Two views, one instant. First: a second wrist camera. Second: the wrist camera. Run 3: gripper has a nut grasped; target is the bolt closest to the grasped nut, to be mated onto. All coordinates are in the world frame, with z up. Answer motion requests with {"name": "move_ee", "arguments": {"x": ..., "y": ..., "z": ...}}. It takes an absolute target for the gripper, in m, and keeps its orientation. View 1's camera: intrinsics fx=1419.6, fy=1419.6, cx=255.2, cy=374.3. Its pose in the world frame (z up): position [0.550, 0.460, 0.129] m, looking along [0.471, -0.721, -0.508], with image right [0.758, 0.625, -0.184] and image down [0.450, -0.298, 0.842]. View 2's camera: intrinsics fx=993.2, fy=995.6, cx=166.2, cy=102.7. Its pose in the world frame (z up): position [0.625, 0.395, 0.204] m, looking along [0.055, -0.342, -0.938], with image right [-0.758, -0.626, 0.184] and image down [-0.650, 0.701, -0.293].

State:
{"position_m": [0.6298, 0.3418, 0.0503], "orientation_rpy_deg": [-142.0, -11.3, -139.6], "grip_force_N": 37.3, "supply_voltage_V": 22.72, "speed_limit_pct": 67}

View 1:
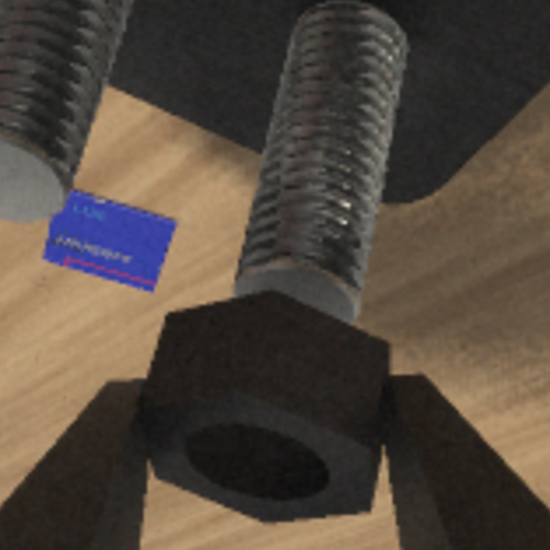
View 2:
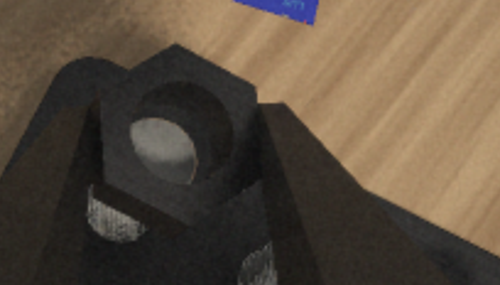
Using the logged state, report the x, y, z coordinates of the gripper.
[0.6298, 0.3418, 0.0503]
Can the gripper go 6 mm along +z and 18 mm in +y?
{"name": "move_ee", "arguments": {"x": 0.6298, "y": 0.3598, "z": 0.0563}}
